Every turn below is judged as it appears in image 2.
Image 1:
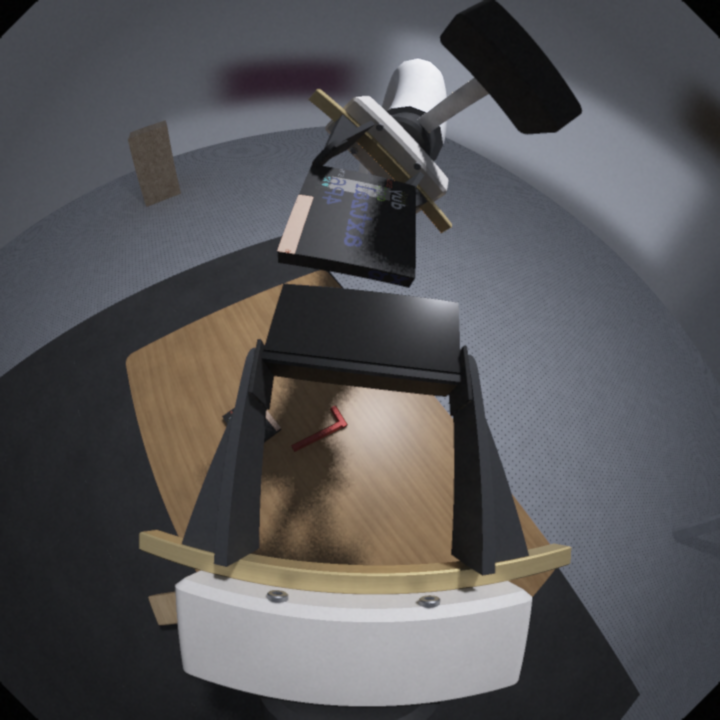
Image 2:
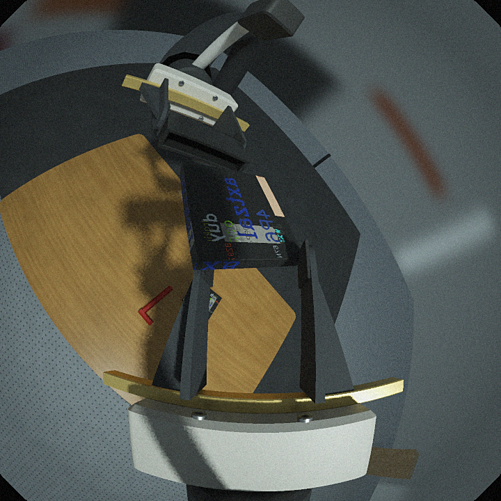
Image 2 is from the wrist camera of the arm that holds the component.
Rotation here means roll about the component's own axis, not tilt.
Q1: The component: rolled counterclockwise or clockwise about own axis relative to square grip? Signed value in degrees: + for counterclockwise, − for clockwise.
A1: -29
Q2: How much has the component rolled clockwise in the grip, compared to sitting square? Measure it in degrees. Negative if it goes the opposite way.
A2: 29
